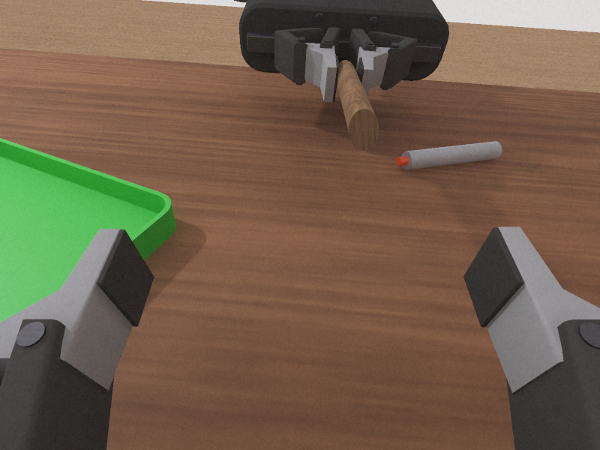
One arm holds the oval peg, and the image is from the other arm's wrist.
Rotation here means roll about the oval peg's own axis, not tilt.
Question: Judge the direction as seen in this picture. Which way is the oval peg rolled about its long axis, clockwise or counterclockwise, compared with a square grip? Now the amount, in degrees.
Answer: counterclockwise, 13.0°

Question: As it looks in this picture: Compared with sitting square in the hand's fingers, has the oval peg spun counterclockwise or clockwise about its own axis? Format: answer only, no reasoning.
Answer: counterclockwise

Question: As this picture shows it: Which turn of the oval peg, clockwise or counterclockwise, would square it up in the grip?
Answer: clockwise

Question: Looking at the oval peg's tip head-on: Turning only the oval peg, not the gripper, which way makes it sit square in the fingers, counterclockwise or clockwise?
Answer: clockwise
